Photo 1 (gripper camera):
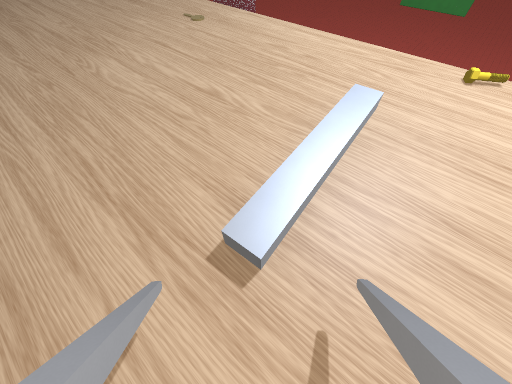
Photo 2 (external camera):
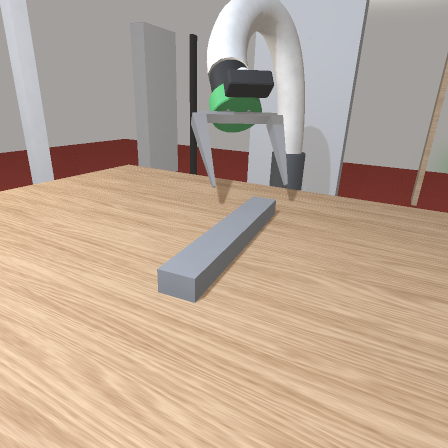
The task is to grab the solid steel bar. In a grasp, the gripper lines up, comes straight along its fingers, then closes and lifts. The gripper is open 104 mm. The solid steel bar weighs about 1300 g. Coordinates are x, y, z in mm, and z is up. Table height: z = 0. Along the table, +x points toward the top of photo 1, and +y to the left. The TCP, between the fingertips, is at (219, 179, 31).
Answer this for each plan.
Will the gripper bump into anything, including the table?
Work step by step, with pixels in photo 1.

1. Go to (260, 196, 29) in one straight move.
Path of the gripper's tip: (258, 283) to (233, 218)
Height above the table: 31 mm to 29 mm
Nothing is in the way.
Answer: No
